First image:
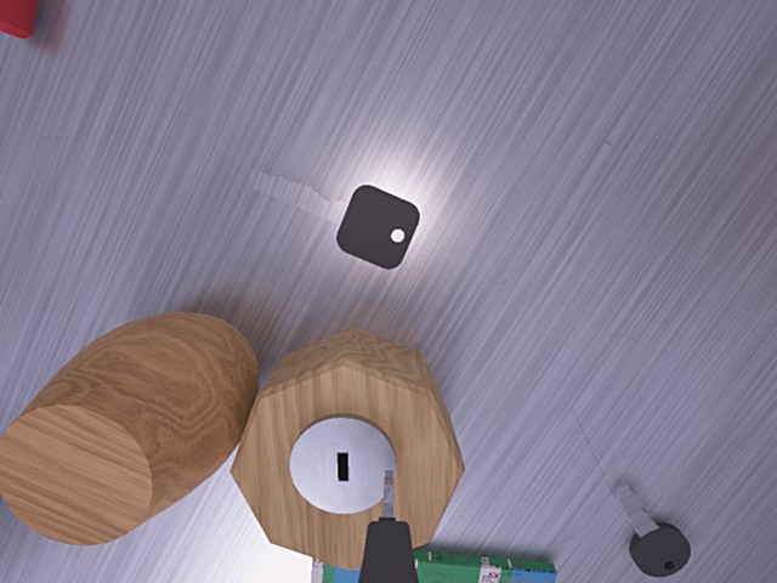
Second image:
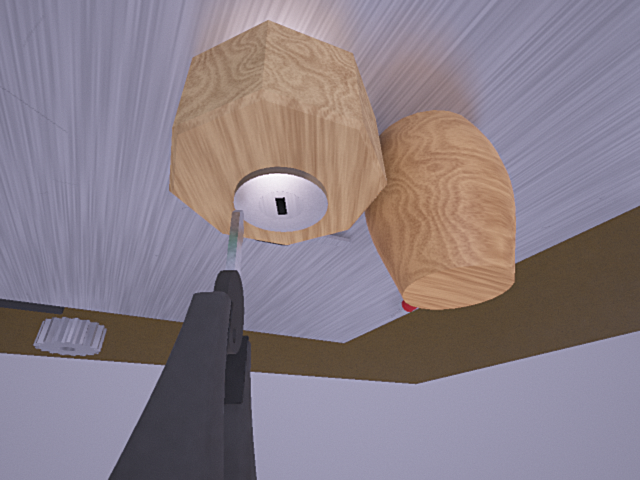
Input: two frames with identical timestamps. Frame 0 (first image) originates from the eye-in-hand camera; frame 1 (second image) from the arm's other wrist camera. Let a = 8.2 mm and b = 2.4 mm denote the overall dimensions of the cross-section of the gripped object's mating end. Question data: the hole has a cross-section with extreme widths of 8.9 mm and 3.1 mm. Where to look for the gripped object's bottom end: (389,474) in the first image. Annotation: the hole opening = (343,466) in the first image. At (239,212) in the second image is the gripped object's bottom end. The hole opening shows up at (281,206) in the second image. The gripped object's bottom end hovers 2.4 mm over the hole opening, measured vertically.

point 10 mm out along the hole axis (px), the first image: (338,491)
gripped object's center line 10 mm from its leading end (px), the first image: (388,500)
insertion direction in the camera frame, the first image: [0.00, -0.19, 0.98]
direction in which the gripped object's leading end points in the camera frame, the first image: [0.02, -0.21, 0.98]
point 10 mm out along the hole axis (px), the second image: (280,233)
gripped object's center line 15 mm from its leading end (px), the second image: (235,254)
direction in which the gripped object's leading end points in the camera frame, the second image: [-0.05, -0.84, 0.54]
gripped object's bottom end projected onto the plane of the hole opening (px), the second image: (240,206)
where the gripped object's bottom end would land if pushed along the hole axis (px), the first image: (389,468)
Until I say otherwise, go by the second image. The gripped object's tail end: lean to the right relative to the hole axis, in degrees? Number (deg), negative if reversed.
1
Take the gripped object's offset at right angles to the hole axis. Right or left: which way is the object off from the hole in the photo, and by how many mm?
Left, 12.6 mm
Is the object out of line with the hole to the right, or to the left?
left
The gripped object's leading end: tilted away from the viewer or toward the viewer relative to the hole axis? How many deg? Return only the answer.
away, 1°
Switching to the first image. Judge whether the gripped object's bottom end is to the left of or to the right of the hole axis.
right
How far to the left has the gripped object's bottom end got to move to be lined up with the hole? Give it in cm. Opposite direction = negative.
1.27
